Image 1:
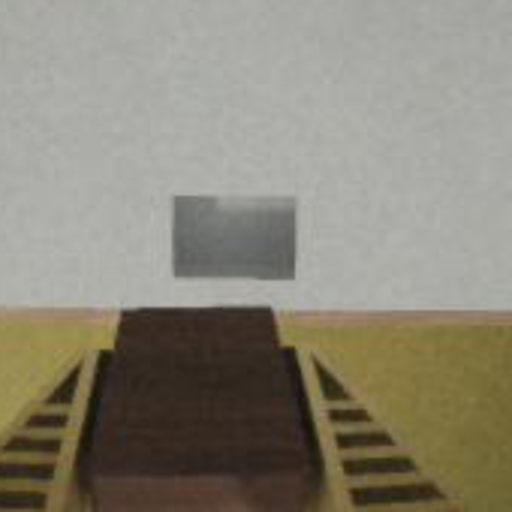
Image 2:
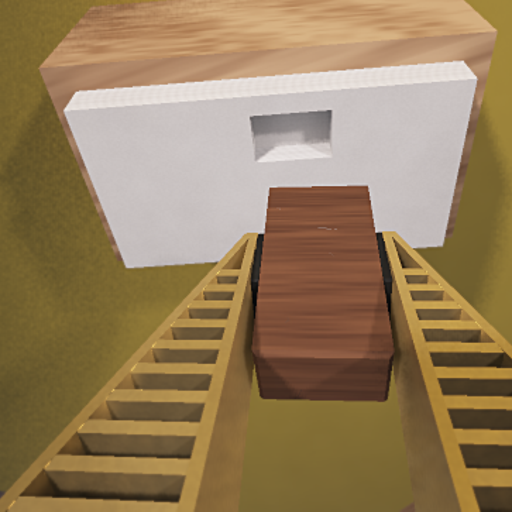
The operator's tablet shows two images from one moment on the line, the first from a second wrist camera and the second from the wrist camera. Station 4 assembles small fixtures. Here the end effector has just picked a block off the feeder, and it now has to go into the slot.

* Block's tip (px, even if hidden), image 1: (197, 349)
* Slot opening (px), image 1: (233, 238)
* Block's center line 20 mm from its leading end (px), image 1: (198, 415)
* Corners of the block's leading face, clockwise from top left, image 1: (127, 310), (265, 308), (263, 385), (131, 387)
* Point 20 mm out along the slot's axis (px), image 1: (230, 270)
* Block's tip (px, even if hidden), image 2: (318, 208)
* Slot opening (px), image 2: (292, 137)
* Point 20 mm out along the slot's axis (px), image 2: (296, 176)
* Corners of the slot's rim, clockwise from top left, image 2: (249, 116), (332, 109), (332, 156), (255, 162)
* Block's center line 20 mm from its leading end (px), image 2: (320, 273)
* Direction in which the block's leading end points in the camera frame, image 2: [0.06, -0.60, 0.80]
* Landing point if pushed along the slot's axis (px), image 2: (305, 120)
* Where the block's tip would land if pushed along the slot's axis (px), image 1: (212, 265)
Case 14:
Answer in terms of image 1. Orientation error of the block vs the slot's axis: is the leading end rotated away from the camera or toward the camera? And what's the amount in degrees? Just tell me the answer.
0°
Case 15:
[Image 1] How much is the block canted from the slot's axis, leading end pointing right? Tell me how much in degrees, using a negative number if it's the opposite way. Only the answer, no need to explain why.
-5
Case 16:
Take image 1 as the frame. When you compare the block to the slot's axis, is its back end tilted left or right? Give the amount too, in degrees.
5° right
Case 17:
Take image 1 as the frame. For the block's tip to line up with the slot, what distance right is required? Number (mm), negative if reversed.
3.5
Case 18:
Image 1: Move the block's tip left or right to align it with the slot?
Right
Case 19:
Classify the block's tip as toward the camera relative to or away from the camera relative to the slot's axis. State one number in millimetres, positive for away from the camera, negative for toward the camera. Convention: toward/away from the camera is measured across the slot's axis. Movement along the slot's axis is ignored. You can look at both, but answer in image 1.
6.3
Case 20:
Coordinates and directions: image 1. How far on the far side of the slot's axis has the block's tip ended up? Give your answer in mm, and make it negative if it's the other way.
6.3
